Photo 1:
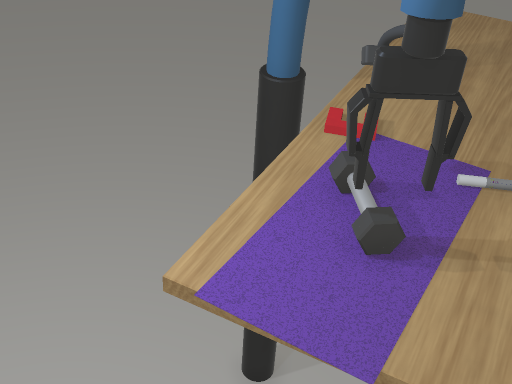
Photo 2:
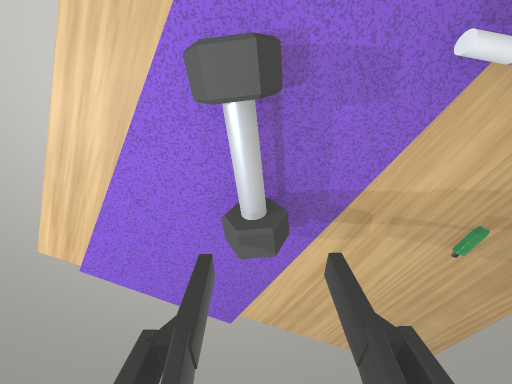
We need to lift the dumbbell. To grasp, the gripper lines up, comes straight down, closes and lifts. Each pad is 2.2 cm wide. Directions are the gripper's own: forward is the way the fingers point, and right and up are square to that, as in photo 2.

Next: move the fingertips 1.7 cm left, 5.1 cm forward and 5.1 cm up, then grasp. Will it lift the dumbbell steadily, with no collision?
No

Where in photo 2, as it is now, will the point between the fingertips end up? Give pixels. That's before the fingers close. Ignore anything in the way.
[246, 168]

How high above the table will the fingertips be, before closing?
3.9 cm
